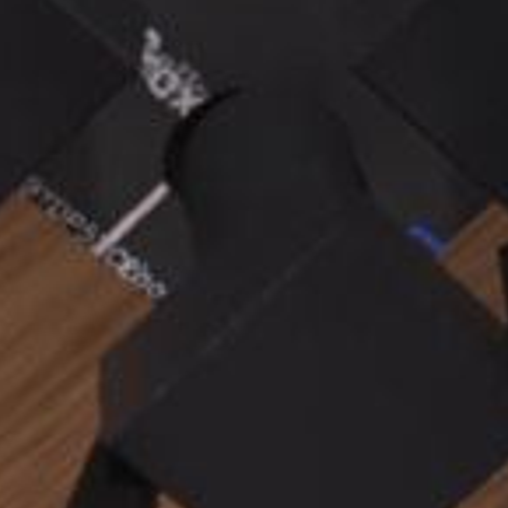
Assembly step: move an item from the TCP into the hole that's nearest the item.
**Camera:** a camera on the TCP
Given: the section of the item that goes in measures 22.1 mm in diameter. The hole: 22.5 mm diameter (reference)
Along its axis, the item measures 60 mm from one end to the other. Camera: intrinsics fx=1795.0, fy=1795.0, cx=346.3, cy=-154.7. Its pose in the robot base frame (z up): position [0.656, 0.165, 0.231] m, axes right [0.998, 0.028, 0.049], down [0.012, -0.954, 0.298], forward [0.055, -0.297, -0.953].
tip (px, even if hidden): [268, 161]
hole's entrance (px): [249, 166]
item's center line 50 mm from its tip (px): [320, 375]
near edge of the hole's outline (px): [249, 87]
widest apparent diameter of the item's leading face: 148 px
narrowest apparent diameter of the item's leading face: 133 px
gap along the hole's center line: 2.0 mm
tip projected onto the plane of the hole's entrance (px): [268, 154]
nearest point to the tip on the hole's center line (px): [249, 173]
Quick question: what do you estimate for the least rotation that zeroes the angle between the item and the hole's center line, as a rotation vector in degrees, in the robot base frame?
[2, -6, 0]
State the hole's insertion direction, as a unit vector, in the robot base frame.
[0.00, 0.00, -1.00]
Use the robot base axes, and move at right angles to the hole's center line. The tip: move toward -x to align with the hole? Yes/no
yes
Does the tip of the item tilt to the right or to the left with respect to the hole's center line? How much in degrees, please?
left, 6 deg
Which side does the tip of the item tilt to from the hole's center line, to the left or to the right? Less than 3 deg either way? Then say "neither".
left
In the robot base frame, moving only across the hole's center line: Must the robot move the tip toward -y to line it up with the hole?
yes
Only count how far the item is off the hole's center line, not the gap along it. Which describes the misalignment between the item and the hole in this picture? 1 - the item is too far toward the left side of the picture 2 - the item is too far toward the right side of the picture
2
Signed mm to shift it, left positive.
2.4 mm
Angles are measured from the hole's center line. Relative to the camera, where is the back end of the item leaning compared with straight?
Toward the camera
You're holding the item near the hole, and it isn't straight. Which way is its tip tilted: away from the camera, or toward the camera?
away
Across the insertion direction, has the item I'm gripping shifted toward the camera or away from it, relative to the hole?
It has shifted toward the camera.
